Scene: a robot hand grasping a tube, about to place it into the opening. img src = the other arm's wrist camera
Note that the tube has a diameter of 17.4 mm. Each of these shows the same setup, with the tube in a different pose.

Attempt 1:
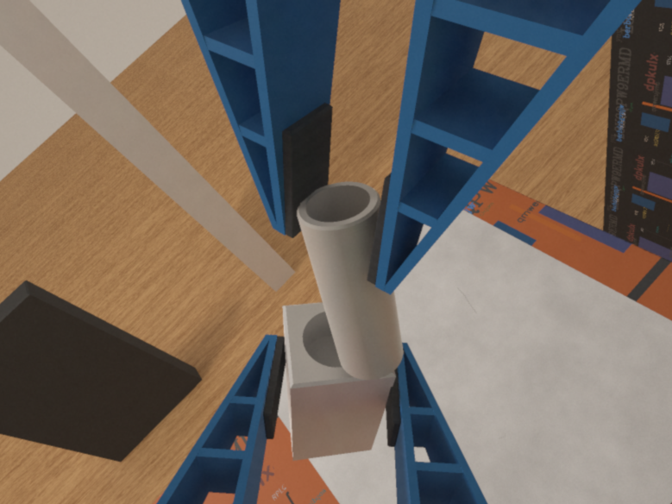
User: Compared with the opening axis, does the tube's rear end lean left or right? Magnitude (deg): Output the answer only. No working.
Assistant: 15° left
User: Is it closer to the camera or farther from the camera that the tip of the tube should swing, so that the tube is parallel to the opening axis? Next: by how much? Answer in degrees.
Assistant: 7° farther
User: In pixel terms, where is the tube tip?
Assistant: x=370, y=352

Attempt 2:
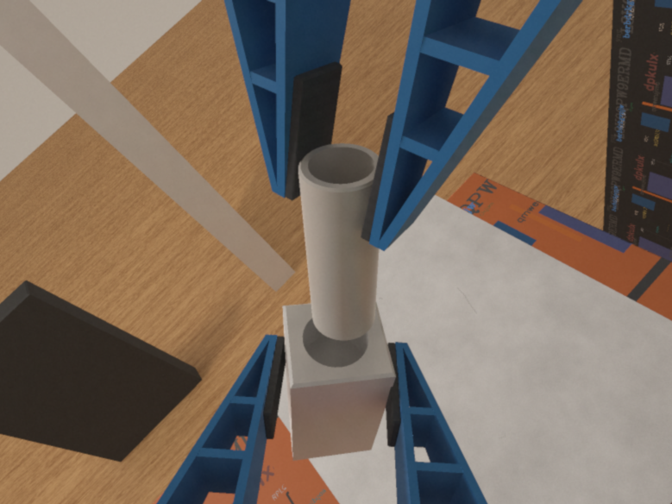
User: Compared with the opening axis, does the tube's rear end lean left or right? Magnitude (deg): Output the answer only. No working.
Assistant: 5° left
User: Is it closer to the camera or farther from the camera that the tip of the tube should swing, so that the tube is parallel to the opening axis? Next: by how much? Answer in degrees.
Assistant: 3° farther
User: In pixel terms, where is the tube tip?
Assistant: x=343, y=314

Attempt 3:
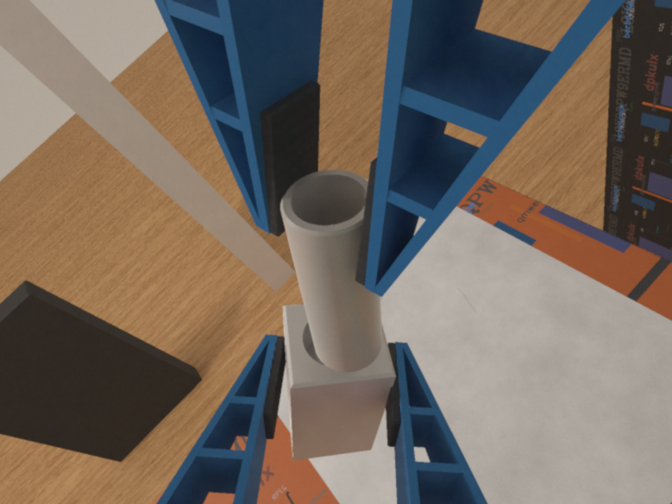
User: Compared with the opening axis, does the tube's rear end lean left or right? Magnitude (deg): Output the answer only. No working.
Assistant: 8° left
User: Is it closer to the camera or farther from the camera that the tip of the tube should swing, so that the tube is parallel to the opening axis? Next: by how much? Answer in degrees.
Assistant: 2° closer
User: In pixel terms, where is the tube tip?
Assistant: x=347, y=341
